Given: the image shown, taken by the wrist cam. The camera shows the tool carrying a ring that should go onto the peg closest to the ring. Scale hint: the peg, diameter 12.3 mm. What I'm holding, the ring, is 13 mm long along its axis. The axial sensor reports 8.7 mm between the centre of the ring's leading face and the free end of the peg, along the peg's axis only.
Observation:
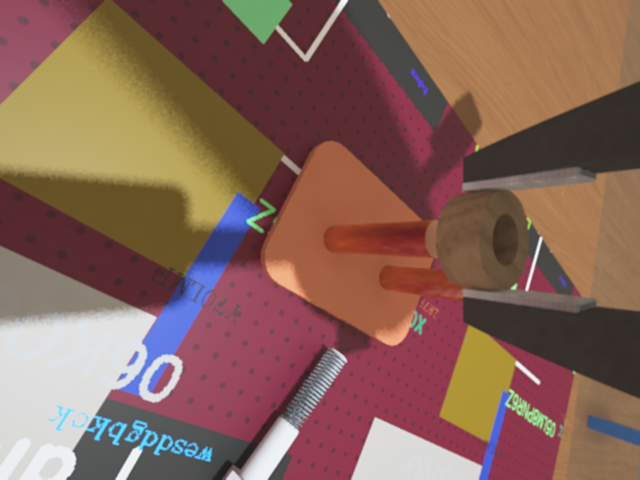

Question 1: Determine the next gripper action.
It's lined up and straight, so push it straight on.
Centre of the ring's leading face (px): (463, 239)
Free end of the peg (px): (437, 239)
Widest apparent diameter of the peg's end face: 38 px
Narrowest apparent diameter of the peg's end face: 24 px
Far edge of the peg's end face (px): (448, 239)
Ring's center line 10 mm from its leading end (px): (496, 239)
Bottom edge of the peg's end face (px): (437, 258)
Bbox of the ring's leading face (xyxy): [435, 194, 486, 285]
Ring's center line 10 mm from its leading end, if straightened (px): (496, 239)
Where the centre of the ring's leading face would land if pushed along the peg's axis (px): (438, 239)
